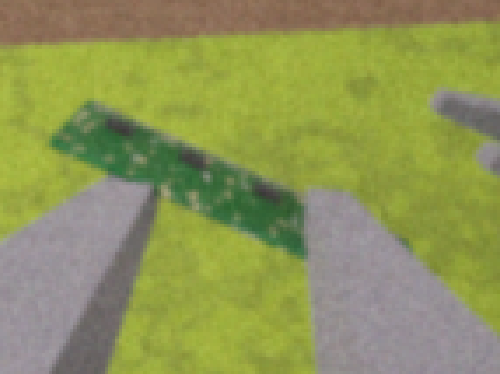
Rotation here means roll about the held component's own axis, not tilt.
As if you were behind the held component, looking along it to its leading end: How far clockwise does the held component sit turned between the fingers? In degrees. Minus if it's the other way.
+18
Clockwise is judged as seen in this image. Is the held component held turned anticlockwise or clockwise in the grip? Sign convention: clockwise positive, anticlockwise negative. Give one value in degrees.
+18
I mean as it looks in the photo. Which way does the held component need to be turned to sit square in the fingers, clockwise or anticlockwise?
Anticlockwise
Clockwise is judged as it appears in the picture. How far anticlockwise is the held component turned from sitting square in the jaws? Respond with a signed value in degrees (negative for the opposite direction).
-18
